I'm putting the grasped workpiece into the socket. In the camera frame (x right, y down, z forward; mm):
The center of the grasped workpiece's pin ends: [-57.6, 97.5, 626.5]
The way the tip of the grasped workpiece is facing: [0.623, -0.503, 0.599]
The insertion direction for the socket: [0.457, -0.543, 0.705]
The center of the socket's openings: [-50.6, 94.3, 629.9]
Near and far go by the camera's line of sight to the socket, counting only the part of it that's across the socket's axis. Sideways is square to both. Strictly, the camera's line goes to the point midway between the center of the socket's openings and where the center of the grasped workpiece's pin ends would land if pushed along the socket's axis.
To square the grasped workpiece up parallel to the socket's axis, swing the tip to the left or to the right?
Left
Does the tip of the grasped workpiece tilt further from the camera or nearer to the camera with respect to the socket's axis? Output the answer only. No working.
Nearer
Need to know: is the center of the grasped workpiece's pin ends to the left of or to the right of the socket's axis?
Left
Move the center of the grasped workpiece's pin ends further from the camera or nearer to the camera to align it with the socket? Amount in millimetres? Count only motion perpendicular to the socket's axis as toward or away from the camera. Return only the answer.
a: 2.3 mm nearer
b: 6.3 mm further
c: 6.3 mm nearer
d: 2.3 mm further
a
